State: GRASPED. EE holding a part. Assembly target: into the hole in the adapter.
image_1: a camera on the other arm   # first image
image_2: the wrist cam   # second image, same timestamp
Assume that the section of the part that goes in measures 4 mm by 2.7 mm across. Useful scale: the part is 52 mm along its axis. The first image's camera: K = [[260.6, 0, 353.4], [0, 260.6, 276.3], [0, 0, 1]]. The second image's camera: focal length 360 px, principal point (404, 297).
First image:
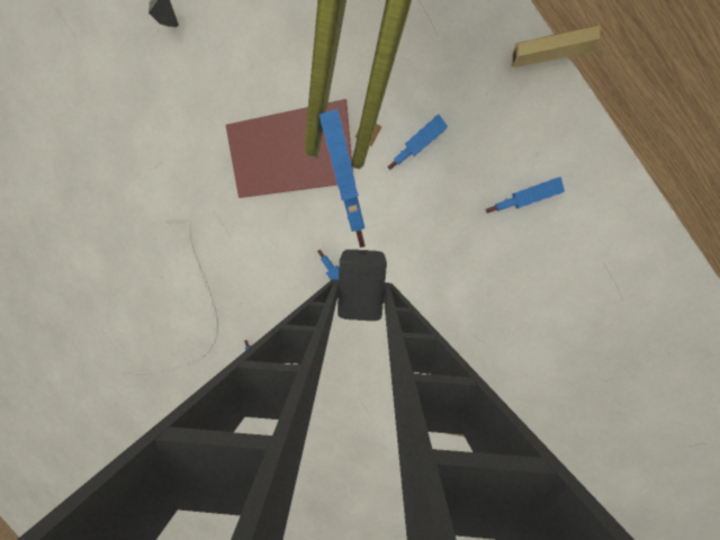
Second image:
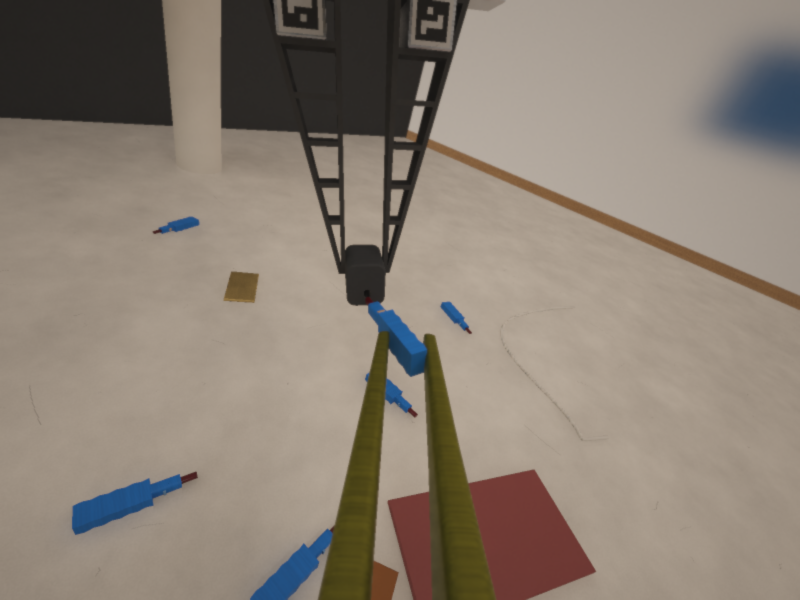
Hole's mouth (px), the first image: (362, 252)
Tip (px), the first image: (362, 246)
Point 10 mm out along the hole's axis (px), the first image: (363, 229)
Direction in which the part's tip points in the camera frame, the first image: [0.25, 0.92, 0.32]
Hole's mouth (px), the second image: (367, 293)
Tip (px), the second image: (367, 300)
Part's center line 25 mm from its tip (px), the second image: (388, 326)
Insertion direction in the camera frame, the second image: [-0.17, -0.52, 0.84]
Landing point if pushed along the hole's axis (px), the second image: (367, 297)
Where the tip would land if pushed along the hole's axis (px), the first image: (362, 251)
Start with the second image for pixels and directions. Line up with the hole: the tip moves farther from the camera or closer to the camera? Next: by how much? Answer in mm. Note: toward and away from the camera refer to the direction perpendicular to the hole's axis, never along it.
2.3 mm closer
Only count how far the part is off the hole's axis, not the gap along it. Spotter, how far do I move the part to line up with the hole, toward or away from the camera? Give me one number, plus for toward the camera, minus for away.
+2.3 mm
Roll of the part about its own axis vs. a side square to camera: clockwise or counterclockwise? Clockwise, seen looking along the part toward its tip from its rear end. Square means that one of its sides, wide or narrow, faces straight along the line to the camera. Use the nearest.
Clockwise
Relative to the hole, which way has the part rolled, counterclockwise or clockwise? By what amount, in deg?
Hard to tell from this view: somewhere between 24 degrees clockwise and 10 degrees counterclockwise. I'd look again from closer, or from another side.
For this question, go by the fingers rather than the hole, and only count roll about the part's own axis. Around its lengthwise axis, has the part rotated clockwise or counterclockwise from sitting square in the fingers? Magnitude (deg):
Can't tell exactly from this view: somewhere between 16 degrees clockwise and 18 degrees counterclockwise. A closer look or another angle would help.
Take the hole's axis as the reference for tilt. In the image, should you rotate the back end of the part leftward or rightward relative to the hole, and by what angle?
Leftward, 17°
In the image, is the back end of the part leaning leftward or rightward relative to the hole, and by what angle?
Rightward, 17°
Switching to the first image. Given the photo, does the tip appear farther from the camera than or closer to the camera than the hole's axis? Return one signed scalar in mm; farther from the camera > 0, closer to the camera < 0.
+2.4
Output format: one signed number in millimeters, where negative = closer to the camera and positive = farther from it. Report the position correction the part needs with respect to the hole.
-2.4
